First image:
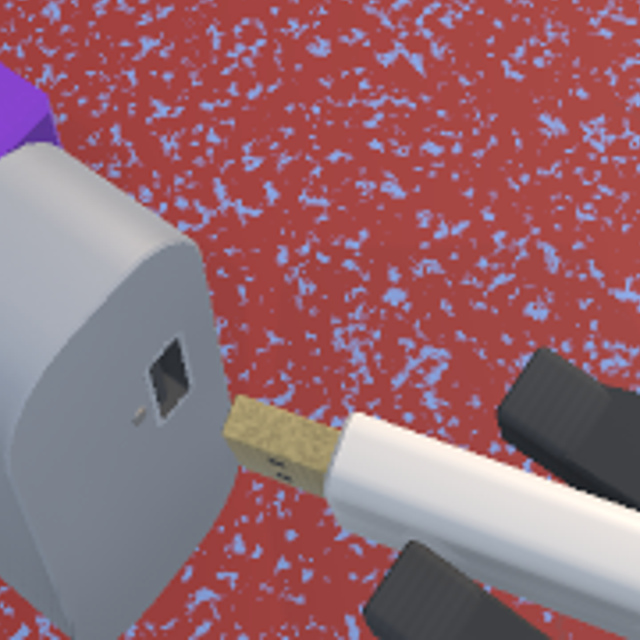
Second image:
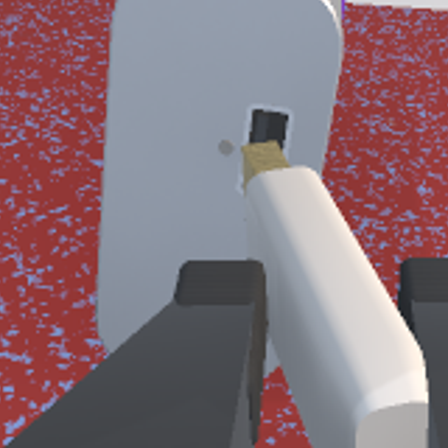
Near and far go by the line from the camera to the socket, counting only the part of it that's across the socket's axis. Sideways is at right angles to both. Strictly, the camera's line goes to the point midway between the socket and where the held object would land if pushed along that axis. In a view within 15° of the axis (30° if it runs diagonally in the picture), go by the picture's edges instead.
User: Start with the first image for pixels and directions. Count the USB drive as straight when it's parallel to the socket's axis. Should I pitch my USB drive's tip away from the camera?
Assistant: Yes.
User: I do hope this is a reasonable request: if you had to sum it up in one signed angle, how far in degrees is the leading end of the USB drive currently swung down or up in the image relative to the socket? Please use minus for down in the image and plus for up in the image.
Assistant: -15°
